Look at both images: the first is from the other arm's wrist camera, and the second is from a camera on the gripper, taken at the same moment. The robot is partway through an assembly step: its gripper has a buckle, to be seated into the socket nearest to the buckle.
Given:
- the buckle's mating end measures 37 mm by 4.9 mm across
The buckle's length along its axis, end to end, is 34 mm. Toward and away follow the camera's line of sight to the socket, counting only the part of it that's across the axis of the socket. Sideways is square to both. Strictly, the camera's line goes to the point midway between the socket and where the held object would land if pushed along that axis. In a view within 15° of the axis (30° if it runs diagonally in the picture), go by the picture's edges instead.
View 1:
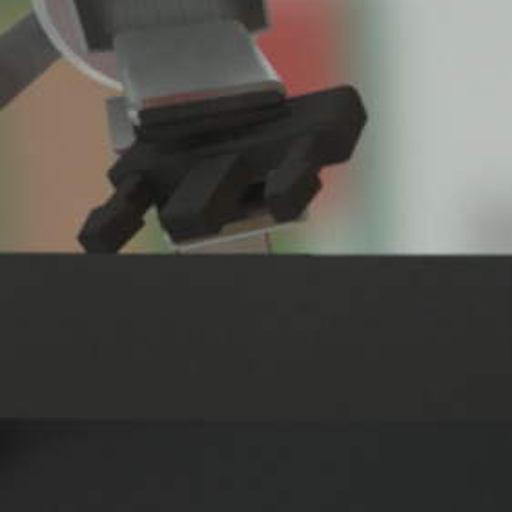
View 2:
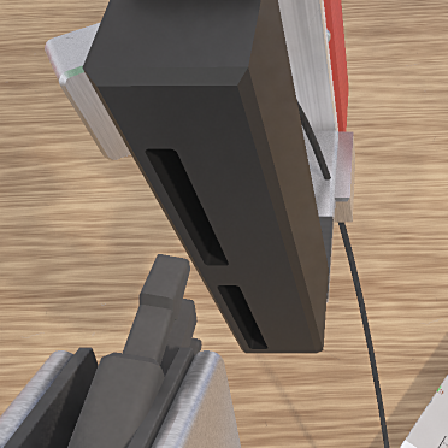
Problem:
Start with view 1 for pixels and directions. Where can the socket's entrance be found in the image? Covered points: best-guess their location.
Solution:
[126, 292]
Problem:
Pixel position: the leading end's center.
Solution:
[186, 227]
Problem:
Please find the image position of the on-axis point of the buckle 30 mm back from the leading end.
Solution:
[249, 134]
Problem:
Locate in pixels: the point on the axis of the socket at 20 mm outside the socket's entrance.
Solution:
[191, 217]
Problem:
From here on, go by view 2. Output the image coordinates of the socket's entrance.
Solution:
[192, 215]
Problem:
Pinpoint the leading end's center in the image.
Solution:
[182, 306]
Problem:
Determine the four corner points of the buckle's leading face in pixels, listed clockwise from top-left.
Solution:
[156, 253], [189, 259], [202, 346], [177, 342]
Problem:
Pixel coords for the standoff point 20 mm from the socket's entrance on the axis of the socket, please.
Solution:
[173, 302]
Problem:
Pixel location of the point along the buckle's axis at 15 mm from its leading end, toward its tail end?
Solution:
[158, 385]
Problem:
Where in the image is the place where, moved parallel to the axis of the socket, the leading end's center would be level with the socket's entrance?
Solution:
[203, 209]
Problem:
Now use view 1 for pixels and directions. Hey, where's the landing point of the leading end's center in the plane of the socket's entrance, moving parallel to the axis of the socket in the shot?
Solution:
[116, 310]
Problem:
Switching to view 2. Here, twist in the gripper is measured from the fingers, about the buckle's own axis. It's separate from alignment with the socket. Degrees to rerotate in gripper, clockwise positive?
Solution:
-13°
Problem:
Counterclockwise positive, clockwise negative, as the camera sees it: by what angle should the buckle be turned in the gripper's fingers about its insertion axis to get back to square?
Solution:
13°
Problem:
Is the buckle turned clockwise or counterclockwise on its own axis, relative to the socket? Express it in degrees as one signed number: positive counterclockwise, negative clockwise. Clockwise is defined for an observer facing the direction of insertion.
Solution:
-13
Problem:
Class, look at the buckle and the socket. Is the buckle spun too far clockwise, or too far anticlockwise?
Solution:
clockwise
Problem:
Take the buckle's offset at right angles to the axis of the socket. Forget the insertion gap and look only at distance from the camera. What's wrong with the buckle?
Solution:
Too close to the camera.
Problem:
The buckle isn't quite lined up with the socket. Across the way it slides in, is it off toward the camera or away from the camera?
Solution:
toward
